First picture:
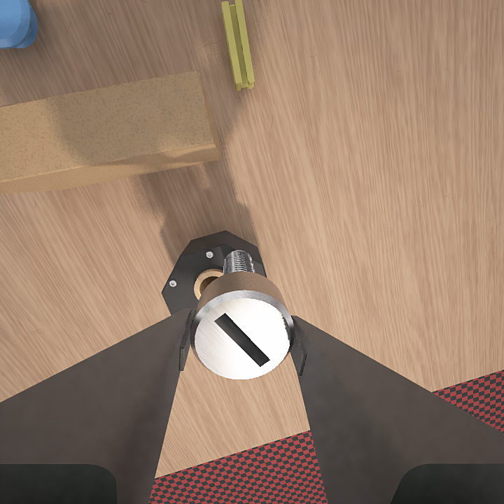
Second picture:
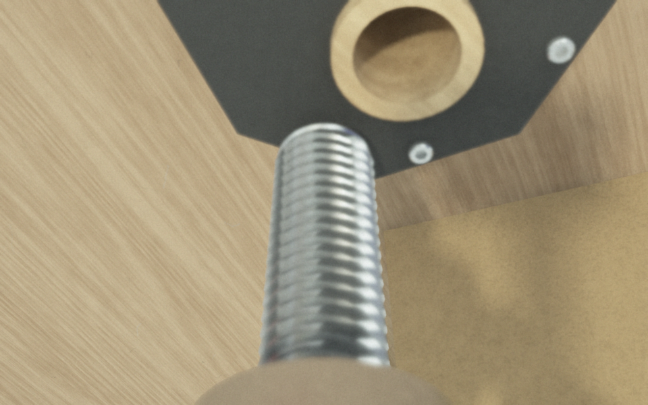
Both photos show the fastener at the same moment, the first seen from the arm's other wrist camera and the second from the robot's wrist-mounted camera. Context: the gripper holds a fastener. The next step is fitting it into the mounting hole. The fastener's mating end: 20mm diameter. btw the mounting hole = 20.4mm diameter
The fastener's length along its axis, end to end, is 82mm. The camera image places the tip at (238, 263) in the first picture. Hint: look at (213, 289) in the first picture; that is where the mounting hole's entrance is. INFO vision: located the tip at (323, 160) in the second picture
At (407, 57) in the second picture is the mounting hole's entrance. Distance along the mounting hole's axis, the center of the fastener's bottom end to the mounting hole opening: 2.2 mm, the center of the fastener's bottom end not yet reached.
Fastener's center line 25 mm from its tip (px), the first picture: (239, 277)
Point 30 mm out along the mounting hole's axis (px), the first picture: (209, 311)
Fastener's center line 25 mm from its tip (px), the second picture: (323, 246)
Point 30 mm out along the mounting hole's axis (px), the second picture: (424, 155)
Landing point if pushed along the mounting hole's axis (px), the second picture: (323, 153)
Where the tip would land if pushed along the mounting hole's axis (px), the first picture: (238, 262)
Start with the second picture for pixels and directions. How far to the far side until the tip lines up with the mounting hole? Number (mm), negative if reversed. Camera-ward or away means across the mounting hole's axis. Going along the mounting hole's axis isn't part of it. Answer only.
-20.7
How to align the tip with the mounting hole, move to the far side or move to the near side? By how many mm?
Near side, 20.7 mm
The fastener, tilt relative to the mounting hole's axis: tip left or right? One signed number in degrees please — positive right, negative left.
0
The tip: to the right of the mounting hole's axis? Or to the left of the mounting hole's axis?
Left
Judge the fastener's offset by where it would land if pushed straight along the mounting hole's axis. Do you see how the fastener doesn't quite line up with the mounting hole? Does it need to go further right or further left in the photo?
It needs to go further right.
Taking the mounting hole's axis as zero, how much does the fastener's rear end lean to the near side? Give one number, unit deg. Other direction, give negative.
0
